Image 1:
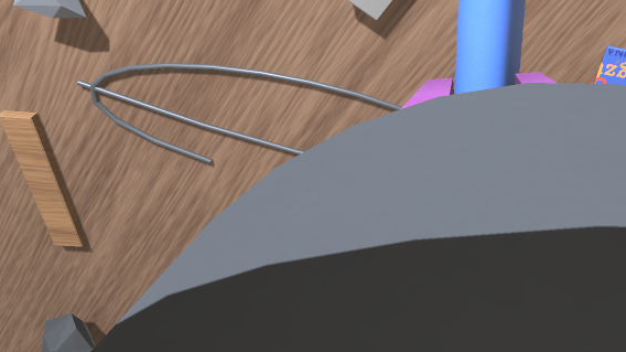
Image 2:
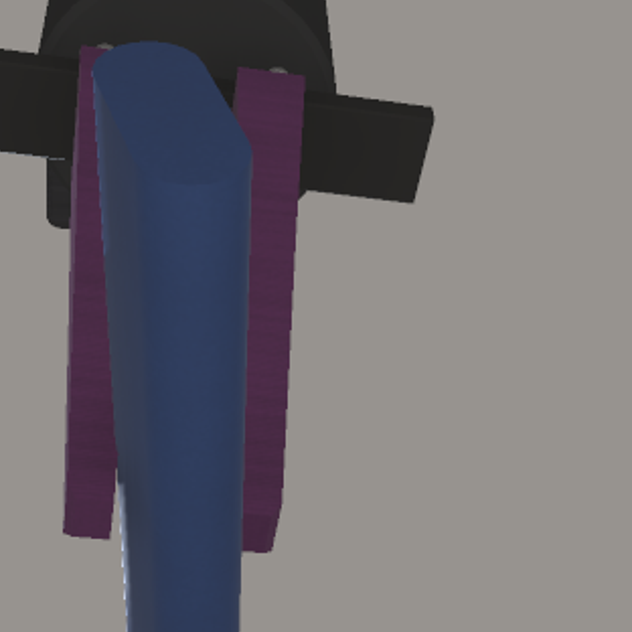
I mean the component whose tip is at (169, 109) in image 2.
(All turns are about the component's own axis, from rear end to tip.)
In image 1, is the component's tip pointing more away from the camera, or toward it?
Away

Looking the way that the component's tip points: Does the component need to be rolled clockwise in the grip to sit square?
No

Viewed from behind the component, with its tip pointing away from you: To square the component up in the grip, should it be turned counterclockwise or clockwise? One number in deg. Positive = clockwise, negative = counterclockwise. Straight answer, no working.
-18.0

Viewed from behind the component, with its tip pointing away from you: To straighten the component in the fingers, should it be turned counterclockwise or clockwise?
Counterclockwise
